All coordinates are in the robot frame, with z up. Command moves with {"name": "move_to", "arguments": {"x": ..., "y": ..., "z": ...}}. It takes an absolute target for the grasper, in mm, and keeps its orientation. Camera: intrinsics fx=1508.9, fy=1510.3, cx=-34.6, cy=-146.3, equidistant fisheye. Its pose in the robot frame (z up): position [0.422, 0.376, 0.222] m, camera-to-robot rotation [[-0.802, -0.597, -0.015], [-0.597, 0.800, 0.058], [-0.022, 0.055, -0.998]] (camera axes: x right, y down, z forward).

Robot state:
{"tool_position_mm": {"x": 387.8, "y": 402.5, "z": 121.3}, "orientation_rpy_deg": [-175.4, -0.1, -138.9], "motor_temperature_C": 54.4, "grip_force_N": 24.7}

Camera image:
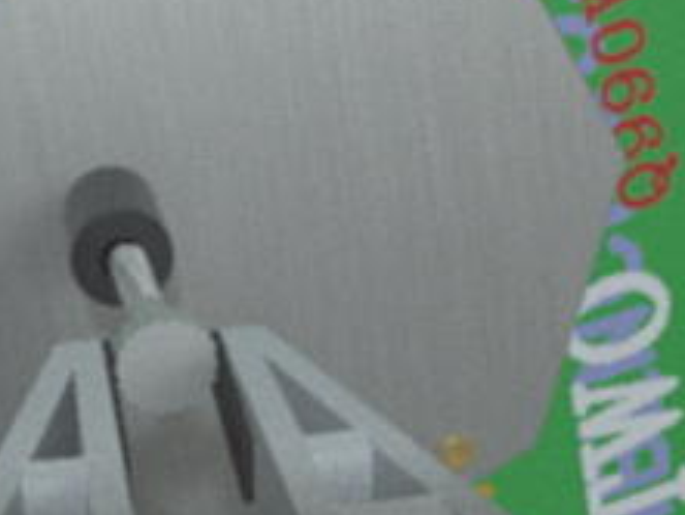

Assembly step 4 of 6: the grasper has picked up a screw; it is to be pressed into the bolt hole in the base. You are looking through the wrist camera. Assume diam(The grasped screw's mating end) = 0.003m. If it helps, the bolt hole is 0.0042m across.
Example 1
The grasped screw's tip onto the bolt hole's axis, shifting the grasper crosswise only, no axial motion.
{"name": "move_to", "arguments": {"x": 385.4, "y": 404.9, "z": 121.3}}
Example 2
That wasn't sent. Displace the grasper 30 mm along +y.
{"name": "move_to", "arguments": {"x": 387.8, "y": 432.5, "z": 121.3}}
